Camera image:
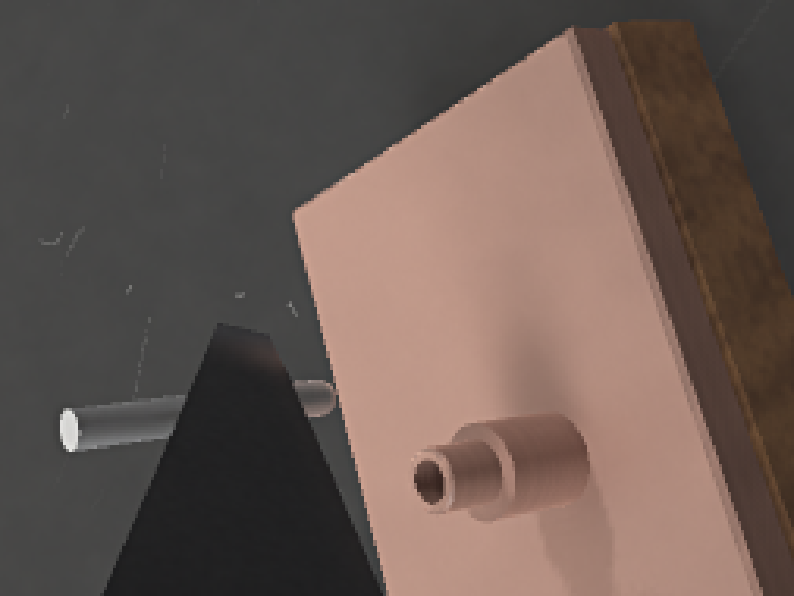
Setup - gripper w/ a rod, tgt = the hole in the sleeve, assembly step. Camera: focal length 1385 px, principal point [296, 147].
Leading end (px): [331, 396]
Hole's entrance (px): [429, 481]
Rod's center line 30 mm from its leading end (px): [101, 425]
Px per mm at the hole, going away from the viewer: 5.5
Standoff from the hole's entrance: 1.24 cm
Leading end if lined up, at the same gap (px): [348, 497]
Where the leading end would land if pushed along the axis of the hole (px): [412, 385]

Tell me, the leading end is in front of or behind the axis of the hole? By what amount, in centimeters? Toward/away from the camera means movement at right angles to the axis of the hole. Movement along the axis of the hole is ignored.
Behind, 0.01 cm

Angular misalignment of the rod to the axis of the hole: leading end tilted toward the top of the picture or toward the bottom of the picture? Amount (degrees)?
0°

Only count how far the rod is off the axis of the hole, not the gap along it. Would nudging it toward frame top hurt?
Yes

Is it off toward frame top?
Yes
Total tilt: 0°
